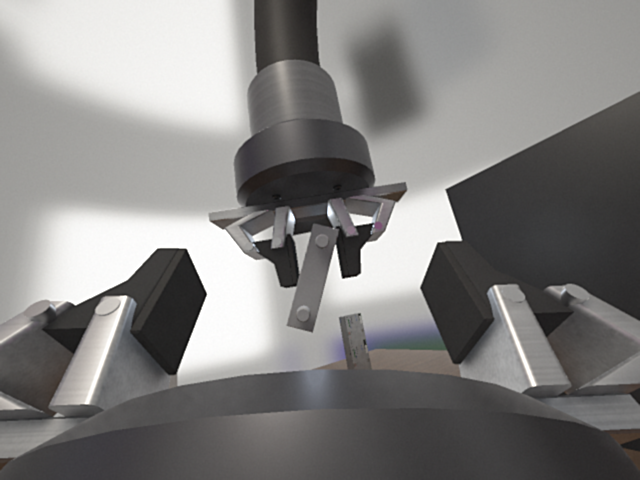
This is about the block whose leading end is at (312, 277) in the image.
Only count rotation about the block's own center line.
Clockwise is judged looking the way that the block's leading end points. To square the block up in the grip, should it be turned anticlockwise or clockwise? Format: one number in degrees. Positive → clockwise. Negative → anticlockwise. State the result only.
24

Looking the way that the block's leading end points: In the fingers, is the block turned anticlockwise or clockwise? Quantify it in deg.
anticlockwise, 24 degrees
